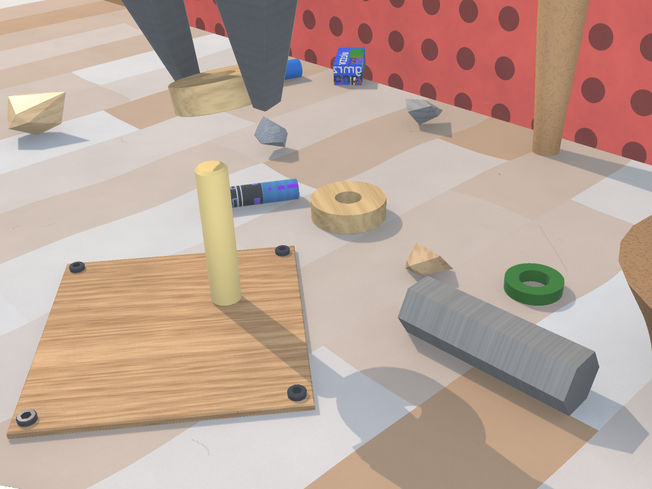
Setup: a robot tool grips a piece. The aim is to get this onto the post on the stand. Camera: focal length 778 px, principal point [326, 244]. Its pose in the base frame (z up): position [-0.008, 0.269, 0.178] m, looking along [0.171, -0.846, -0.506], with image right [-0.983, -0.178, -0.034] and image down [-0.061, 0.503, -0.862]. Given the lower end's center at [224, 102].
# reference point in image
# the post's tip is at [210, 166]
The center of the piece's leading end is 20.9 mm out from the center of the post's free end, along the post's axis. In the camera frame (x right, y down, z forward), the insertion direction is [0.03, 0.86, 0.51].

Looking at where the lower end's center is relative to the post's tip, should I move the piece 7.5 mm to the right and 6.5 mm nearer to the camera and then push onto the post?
No. That move goes the wrong way. Tilt the piece's top 8° to the right and 11° nearer to the camera, pivoting on its lower end. Shift the piece 7.5 mm to the left and 6.5 mm nearer to the camera. Then guide it straight on.
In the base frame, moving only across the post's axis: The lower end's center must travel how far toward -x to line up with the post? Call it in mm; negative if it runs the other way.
-4.9
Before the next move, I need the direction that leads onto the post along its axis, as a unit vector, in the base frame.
[0.00, 0.00, -1.00]
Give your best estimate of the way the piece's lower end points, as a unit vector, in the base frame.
[-0.19, 0.13, -0.97]
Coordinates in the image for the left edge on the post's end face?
[197, 167]
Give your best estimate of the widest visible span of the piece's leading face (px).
101
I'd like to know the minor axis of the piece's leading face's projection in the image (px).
16
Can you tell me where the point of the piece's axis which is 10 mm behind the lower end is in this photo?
[218, 75]
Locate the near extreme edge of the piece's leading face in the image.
[225, 111]
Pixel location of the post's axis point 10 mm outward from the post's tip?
[207, 140]
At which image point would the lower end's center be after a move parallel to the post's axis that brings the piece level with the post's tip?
[230, 156]
